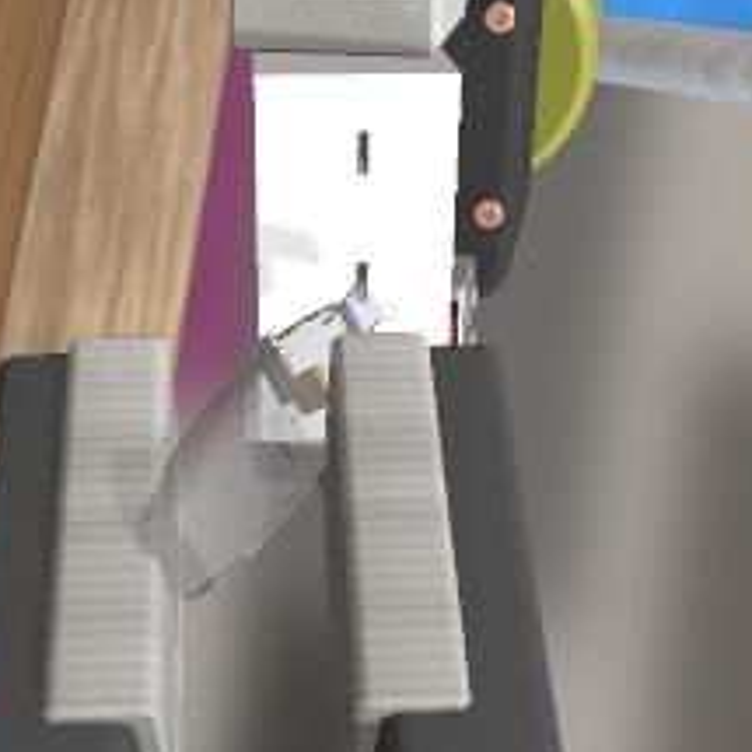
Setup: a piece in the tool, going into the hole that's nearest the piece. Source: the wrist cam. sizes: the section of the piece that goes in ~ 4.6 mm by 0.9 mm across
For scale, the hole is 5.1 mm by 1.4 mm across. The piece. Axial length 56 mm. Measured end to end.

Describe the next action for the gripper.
Swing the piece's back end 19 degrees right and 7 degrees away from the camera, pivoting on its leading end. Roll it 30 degrees clockwise, as seen from its back end. Move the piece 0.6 mm left and 2.4 mm away from the camera. Then slide it straight in.
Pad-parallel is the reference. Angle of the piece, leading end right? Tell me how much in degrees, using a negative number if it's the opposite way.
20
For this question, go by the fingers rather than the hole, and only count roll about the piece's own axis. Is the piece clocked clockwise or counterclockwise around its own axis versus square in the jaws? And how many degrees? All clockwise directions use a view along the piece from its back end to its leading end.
30 degrees counterclockwise
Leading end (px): x=370, y=298
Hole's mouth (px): x=361, y=282
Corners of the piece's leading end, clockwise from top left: x=357, y=282, x=364, y=278, x=384, y=315, x=377, y=318
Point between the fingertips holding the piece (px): x=251, y=414
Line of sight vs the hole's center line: 21 degrees
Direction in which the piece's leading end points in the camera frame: [0.30, -0.38, 0.87]
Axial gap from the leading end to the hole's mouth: 11.8 mm
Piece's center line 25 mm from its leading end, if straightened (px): x=397, y=397
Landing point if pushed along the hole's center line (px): x=361, y=262
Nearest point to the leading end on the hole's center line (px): x=370, y=320
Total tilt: 20 degrees
